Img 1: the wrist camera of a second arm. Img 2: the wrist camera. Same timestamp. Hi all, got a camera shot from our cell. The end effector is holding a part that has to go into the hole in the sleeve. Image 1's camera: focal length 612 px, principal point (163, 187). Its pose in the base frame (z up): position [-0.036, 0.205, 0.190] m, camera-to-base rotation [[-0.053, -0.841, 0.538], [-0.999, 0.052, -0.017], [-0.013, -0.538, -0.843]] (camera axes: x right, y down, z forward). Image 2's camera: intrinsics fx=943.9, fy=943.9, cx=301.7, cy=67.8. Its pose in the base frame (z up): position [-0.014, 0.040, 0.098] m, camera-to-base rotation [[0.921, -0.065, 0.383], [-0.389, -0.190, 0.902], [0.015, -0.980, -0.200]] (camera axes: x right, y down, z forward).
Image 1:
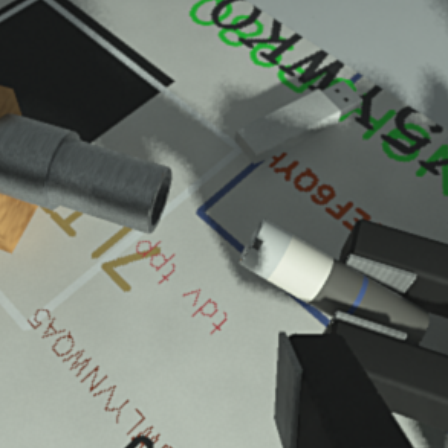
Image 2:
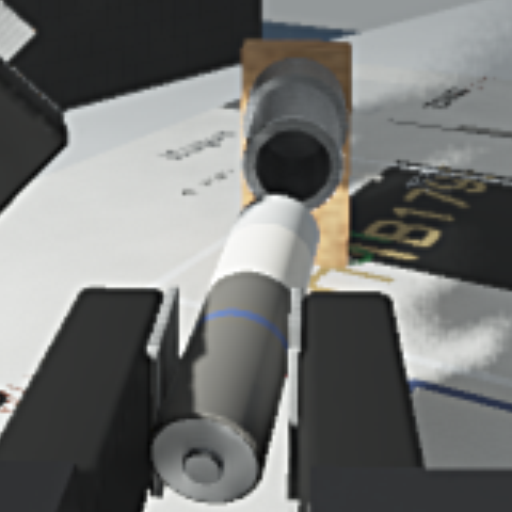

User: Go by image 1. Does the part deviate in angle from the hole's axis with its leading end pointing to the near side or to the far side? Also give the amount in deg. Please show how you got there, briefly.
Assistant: If it were straight, the part would be seen about 88° from end-on
It's seen about 94° from end-on
Its rear end leans 94 - 88 = 6° to the far side, so its leading end points to the near side
Answer: 6 deg to the near side
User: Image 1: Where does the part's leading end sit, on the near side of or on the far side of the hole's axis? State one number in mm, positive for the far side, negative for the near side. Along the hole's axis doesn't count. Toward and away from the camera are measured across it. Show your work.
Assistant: Image 1: leading end at (250, 240), hole at (160, 201)
Image 2: leading end at (277, 231), hole at (292, 166)
Let g be the gap along the axis, d the offset away from image 1's camera, and s the offset downward in image 1
s ≈ 3.1 mm
In image 1 it looks 27.0 mm out along the axis: 0.98 g + 0.2 d = 27.0
In image 2 it looks 10.9 mm out along the axis: 0.3 g + 0.81 d + 0.5 s = 10.9
Solving: g = 27.3 mm, d = 1.4 mm
Answer: 1.4
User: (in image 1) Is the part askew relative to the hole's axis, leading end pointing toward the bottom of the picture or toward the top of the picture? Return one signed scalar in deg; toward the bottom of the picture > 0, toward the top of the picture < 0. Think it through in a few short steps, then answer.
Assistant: Leading end at (250, 240)
50 mm back along its center line: (414, 334)
If it were straight, that would be at (436, 298)
The difference has a component of 41.7 px toward the bottom of the picture
At about 3.78 px/mm, that's 41.7 / 3.78 = 11.0 mm
Its rear end leans asin(11.0 / 50) = 13° that way, so its leading end points toward the top of the picture
Answer: -13
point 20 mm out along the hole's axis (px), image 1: (228, 222)
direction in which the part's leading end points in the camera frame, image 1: [-0.86, -0.50, 0.09]
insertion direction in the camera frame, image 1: [-0.94, -0.29, 0.20]
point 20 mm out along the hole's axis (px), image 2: (290, 201)
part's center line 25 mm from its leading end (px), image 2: (247, 327)
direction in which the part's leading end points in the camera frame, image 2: [0.15, -0.39, 0.91]
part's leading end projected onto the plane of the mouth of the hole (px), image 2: (282, 179)
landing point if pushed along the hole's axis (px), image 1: (158, 211)
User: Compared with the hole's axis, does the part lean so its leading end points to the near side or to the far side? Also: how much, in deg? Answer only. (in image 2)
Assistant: 12 deg to the near side
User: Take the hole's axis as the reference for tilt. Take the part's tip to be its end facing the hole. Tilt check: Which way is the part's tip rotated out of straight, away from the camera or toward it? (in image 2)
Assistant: The tip is rotated 12° toward the camera.
